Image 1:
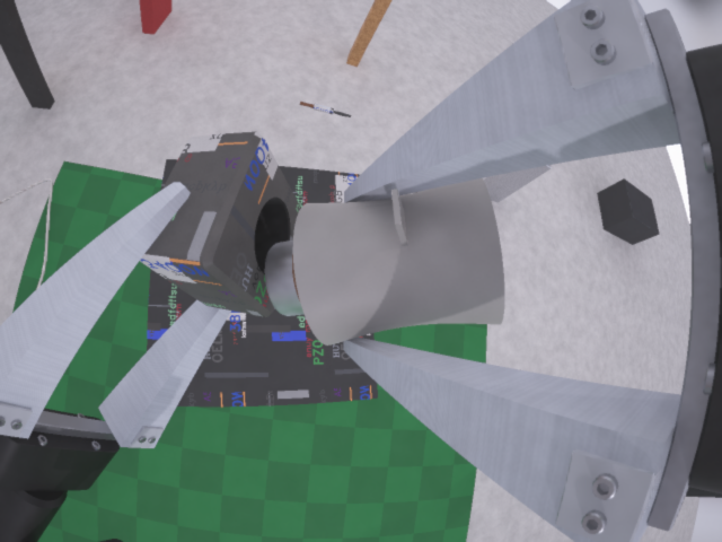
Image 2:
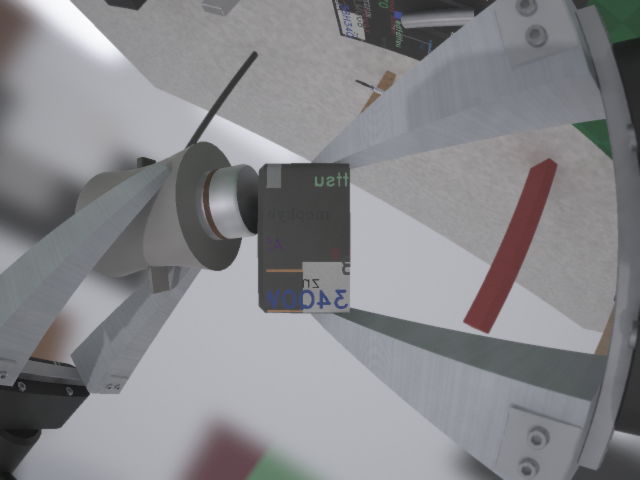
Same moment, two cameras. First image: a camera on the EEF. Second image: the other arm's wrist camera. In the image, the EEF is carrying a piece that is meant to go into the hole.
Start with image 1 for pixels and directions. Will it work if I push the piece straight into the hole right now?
No. Swing the piece's back end 14 degrees toward the bottom of the picture, pivoting on its tip. Shift the piece 17.6 mm toward the top of the picture and 1.9 mm toward the viewer. Then push it straight in.
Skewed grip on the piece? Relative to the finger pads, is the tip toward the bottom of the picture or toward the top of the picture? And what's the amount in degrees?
Down, 8 degrees
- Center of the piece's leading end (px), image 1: [281, 279]
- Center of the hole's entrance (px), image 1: [274, 236]
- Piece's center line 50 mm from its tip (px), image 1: [399, 262]
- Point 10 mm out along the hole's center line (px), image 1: [295, 238]
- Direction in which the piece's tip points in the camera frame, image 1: [-0.97, 0.14, 0.21]
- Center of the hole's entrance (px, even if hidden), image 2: [268, 221]
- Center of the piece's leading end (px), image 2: [252, 199]
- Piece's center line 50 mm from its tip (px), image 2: [161, 214]
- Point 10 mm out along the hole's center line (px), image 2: [247, 221]
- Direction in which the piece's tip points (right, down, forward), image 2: [0.97, -0.10, -0.21]
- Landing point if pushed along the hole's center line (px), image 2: [263, 199]
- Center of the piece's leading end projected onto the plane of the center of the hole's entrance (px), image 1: [271, 278]
